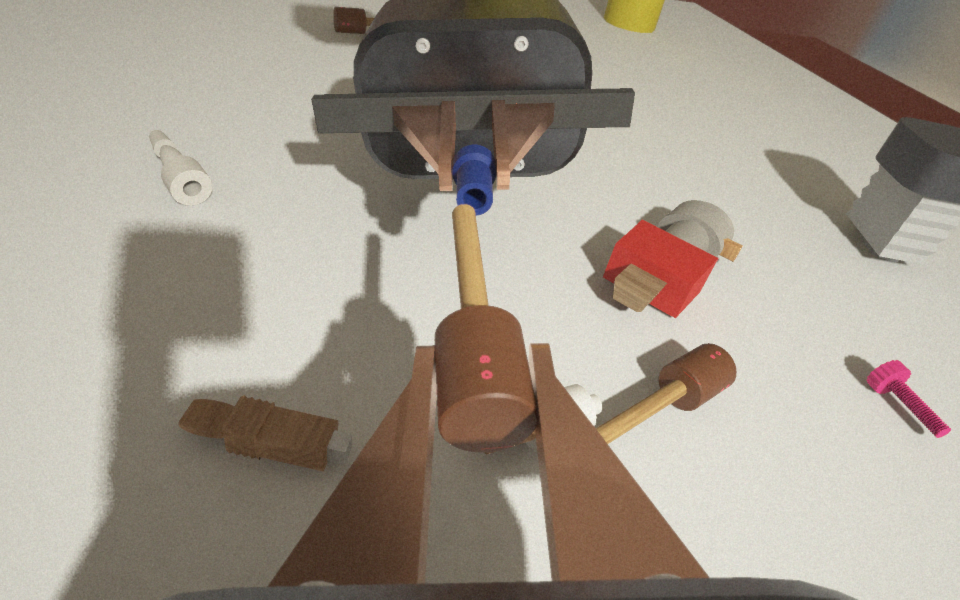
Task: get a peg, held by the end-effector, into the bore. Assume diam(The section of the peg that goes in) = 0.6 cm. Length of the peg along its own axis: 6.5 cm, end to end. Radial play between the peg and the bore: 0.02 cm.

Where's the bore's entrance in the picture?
[474, 199]
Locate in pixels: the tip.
[463, 212]
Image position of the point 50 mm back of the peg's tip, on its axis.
[481, 361]
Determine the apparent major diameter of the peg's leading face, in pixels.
19 px
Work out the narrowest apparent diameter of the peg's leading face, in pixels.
15 px
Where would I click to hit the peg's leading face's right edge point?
[472, 212]
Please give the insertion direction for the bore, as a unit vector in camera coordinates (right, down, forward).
[-0.01, -0.61, 0.79]
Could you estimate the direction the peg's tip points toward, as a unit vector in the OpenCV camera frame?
[-0.09, -0.69, 0.72]
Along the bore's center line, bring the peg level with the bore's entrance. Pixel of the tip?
[463, 188]
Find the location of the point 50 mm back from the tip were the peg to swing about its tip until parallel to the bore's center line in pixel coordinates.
[460, 343]
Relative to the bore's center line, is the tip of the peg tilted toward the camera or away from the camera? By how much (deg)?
Toward, 6°
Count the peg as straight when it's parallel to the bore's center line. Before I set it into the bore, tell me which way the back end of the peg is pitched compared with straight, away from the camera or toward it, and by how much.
Away from the camera by 6°
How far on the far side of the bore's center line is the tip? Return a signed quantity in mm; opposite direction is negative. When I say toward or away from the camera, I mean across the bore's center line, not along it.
-3.5
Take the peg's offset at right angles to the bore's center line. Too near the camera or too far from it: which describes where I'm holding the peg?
Too near the camera.
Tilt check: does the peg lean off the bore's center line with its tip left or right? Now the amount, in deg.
Left, 5°
